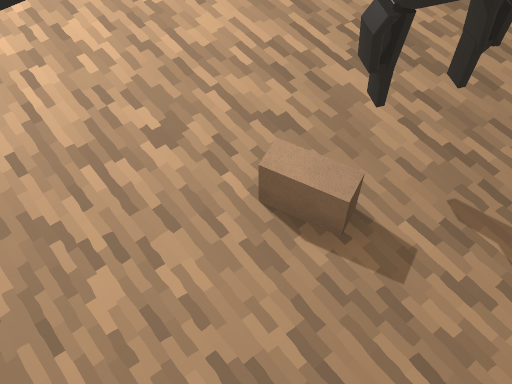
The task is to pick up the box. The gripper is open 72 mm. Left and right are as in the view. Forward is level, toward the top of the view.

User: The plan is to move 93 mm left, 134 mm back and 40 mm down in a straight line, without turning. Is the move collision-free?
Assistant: Yes
